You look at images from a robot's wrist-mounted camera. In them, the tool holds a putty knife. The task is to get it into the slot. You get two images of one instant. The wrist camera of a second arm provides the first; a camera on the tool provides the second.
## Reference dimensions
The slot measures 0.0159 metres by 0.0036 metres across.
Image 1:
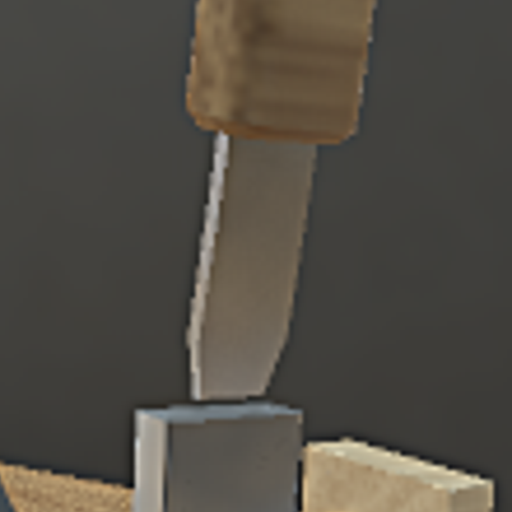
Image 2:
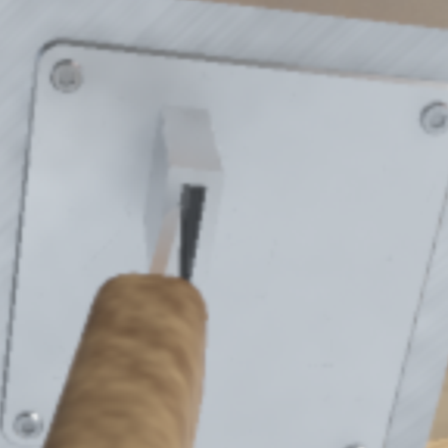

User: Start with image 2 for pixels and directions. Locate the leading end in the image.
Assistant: (176, 240)
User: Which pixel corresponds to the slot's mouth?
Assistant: (186, 235)
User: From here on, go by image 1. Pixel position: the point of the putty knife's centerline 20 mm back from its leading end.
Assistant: (252, 244)
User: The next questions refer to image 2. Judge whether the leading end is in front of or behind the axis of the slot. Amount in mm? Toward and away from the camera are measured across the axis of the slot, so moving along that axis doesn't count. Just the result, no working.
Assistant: 0.4 mm in front
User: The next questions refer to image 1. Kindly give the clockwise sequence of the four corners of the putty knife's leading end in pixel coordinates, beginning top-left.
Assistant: (194, 396), (257, 393), (262, 395), (199, 399)
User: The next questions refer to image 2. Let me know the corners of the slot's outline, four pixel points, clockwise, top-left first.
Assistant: (182, 183), (207, 186), (190, 285), (167, 282)
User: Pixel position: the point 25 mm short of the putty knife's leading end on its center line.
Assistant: (157, 312)
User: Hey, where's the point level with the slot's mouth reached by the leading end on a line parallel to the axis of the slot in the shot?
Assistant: (175, 234)
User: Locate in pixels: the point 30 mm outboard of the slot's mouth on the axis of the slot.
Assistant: (200, 319)
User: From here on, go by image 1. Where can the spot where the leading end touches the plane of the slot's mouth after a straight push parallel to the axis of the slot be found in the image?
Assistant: (227, 414)
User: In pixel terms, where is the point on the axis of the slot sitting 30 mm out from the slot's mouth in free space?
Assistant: (230, 180)
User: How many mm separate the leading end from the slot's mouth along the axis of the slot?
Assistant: 2.3 mm
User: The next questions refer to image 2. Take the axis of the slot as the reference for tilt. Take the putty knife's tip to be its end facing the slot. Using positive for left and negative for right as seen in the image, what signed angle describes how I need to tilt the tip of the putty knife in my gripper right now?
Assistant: 8.7°
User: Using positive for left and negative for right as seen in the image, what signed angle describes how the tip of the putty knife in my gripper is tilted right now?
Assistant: -8.7°
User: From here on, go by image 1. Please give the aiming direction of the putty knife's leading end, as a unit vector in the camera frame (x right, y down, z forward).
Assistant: [-0.10, 0.95, 0.28]
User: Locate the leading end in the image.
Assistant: (228, 396)
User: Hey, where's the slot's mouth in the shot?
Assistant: (220, 411)
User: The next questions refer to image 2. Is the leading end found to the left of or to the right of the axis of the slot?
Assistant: Left
